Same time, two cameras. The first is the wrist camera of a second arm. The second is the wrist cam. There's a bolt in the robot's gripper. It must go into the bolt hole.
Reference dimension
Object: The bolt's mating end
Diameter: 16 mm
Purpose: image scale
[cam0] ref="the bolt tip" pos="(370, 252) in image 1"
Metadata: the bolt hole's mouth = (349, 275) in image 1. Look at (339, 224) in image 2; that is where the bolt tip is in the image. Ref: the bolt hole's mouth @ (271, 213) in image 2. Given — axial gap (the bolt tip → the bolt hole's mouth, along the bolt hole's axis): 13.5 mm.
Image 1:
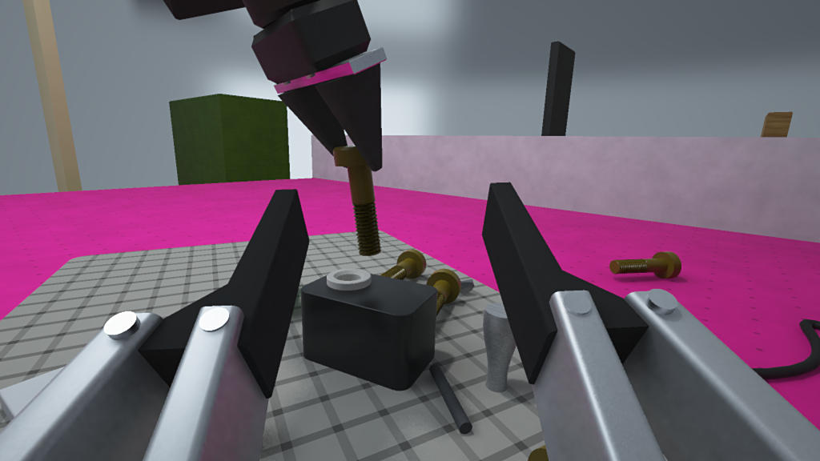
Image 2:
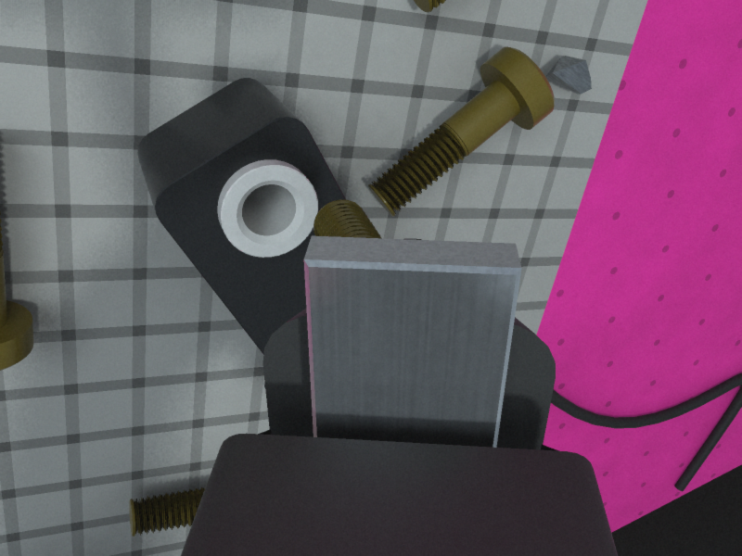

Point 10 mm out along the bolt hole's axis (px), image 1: (348, 261)
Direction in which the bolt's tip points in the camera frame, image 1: [0.09, 0.96, 0.27]
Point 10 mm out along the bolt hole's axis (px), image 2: (280, 227)
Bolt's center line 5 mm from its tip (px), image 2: (343, 231)
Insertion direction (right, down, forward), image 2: [-0.38, -0.48, 0.79]
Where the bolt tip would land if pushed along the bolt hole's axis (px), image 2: (324, 206)
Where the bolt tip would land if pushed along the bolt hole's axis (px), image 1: (370, 271)
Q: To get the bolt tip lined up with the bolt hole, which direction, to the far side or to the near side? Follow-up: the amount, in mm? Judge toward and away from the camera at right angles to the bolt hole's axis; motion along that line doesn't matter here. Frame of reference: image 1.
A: 8.0 mm to the near side
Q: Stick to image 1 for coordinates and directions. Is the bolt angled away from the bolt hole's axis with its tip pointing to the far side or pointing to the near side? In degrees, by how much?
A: 2° to the far side
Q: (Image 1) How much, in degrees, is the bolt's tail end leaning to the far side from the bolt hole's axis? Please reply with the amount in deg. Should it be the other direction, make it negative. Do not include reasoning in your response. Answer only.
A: -2
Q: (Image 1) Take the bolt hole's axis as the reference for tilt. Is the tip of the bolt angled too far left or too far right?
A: Too far right
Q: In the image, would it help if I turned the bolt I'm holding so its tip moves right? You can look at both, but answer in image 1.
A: No
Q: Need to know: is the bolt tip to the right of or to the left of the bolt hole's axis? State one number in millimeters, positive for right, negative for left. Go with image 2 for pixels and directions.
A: 16.5
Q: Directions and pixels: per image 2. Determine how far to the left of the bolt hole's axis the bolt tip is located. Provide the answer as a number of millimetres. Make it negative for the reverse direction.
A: -16.5
